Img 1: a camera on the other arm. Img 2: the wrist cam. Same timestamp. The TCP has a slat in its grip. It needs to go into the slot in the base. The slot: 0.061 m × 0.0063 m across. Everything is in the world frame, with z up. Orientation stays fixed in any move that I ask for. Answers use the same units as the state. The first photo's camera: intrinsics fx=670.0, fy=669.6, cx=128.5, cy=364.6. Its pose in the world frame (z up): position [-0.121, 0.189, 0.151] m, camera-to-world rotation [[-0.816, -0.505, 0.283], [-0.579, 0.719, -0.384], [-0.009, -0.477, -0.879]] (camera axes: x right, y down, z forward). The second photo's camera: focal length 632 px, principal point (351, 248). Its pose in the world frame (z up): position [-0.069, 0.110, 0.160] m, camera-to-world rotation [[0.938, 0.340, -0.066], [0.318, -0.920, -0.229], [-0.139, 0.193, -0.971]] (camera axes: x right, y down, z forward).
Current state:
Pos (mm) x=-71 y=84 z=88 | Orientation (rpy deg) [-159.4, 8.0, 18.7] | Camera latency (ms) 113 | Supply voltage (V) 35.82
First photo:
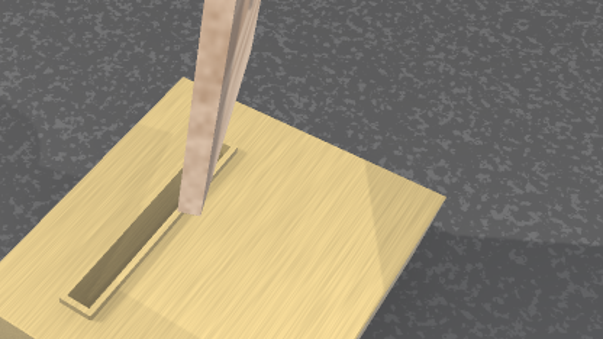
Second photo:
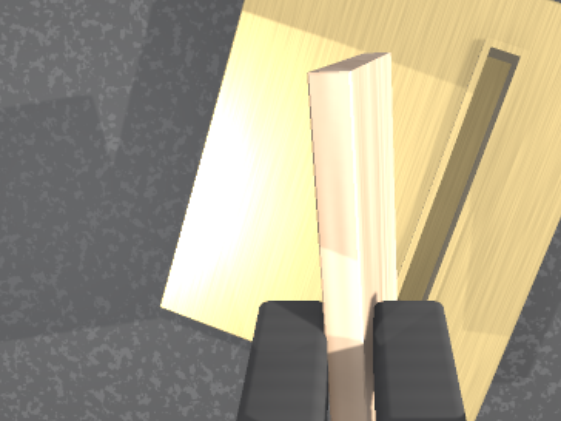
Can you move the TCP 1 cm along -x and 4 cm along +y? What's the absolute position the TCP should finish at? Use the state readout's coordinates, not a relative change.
x=-81 y=124 z=88
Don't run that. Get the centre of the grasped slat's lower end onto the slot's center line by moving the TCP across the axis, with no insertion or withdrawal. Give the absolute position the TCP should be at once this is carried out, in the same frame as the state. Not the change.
x=-61 y=91 z=88
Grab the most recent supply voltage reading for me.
35.82 V
